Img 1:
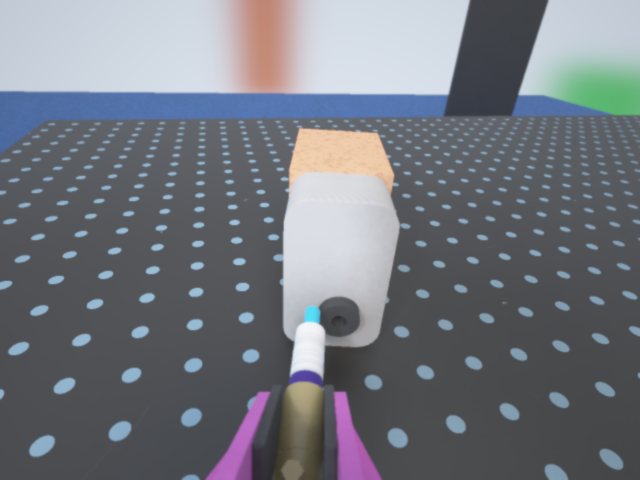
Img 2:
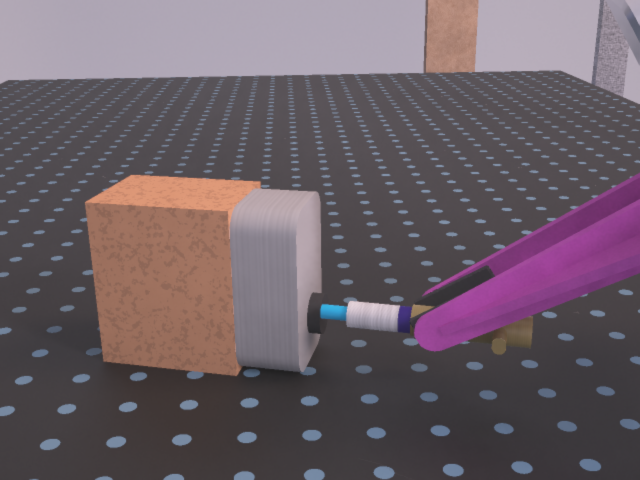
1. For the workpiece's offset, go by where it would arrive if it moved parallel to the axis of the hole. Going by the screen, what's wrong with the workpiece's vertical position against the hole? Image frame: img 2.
It's high
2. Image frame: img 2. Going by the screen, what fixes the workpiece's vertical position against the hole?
Bring it lower
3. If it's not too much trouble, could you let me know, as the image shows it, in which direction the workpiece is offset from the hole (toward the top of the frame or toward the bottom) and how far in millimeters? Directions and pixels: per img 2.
Toward the top of the frame, 0.7 mm
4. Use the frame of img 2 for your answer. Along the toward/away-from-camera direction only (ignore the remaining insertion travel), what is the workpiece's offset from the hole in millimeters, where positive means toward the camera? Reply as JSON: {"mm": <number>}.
{"mm": 9.6}
